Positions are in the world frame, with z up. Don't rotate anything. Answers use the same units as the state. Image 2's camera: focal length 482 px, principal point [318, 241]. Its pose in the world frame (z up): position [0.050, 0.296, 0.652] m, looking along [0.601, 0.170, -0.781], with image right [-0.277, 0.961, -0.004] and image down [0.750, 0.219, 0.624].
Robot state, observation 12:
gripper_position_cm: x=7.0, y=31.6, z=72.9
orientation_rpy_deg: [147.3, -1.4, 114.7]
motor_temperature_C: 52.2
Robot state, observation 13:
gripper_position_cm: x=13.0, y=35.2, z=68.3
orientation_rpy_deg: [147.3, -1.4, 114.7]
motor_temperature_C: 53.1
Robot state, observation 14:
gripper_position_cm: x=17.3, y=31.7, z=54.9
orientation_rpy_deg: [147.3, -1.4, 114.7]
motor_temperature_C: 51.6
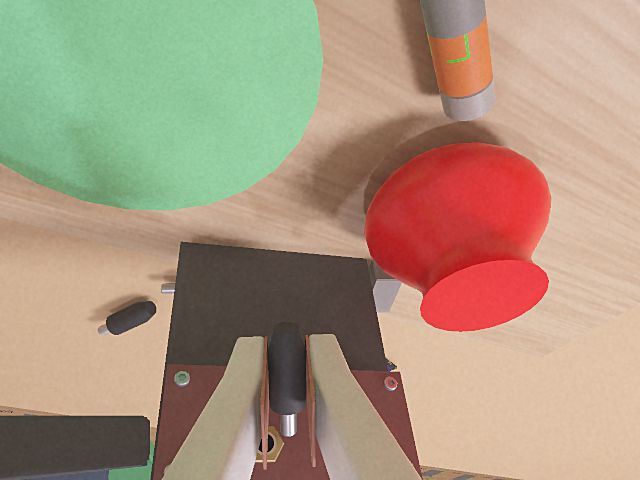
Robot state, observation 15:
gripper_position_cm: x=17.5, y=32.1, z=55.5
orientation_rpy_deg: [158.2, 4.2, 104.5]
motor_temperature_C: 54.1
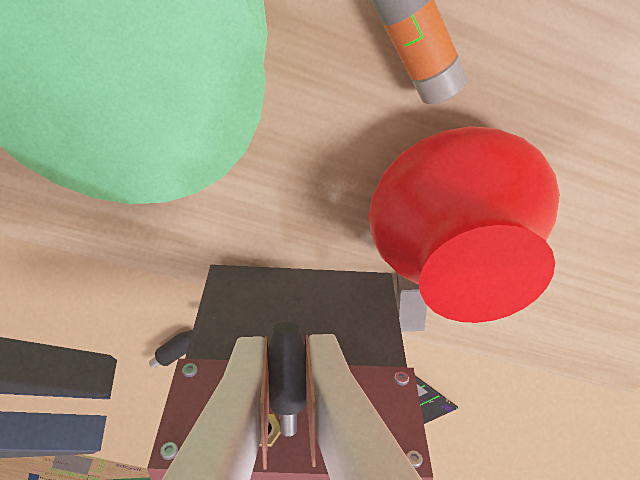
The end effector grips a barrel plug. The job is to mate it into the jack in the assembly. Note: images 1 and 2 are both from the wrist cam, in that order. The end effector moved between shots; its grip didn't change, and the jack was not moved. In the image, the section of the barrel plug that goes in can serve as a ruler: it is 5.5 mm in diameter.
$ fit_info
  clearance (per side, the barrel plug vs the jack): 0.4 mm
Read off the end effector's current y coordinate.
32.1 cm
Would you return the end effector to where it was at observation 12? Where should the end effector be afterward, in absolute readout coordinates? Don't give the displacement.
x=7.0, y=31.6, z=72.9
